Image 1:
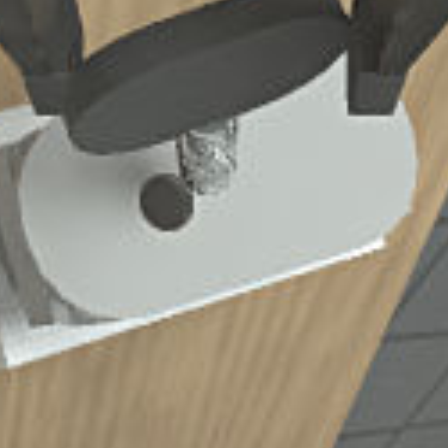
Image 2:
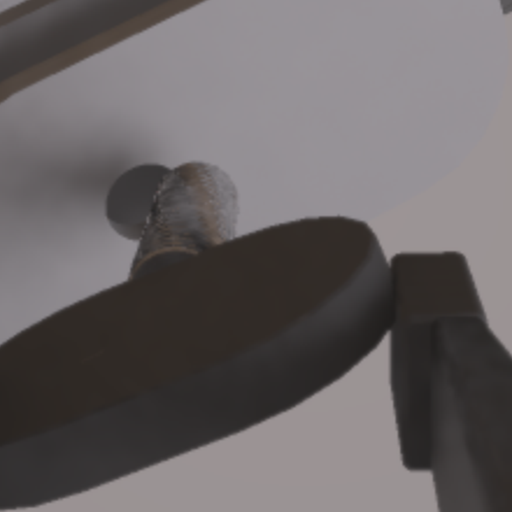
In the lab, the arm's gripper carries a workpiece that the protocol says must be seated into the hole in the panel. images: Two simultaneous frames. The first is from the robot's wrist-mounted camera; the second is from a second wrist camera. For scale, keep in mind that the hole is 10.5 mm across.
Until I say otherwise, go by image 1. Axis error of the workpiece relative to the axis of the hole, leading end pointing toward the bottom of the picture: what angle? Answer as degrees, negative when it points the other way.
17

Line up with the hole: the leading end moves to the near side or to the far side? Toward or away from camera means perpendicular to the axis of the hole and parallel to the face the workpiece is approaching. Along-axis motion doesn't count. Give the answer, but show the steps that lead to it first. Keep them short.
Image 1: leading end at (207, 169), hole at (167, 202)
Image 2: leading end at (197, 200), hole at (146, 202)
Let g be the gap along the axis, d the offset away from image 1's camera, and s the offset downward in image 1
s ≈ -2.9 mm
In image 1 it looks 8.3 mm out along the axis: 0.38 g + 0.93 d + 0.01 s = 8.3
In image 2 it looks 3.4 mm out along the axis: 0.5 g + 0.11 d + 0.86 s = 3.4
Solving: g = 10.8 mm, d = 4.5 mm
Answer: Near side

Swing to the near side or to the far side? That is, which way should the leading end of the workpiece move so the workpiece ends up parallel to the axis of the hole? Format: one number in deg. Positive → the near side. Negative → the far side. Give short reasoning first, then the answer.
Leading end at (207, 169)
50 mm back along its center line: (205, 54)
If it were straight, that would be at (346, 114)
The difference has a component of 96.8 px to the near side
At about 6.49 px/mm, that's 96.8 / 6.49 = 14.9 mm
Its rear end leans asin(14.9 / 50) = 17° that way, so its leading end points to the far side
Answer: 17

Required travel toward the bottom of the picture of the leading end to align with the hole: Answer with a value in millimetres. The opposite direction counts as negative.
2.9
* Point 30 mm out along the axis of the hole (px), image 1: (235, 178)
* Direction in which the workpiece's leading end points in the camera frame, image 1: [0.00, 0.27, 0.96]
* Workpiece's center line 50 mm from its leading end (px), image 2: (157, 378)
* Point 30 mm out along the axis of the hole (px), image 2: (231, 314)
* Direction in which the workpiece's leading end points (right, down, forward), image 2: [0.00, -0.27, 0.96]
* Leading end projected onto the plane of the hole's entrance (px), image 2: (168, 165)
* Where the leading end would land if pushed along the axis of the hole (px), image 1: (183, 178)

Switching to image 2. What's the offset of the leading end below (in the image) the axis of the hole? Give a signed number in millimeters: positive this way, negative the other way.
-4.5
